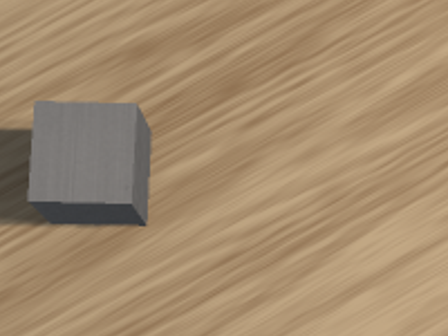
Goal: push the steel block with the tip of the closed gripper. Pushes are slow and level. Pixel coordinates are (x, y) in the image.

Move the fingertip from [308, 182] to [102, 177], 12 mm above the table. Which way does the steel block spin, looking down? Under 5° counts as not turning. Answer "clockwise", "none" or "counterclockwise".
clockwise

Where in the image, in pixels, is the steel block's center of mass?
[92, 165]

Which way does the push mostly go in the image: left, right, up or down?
left
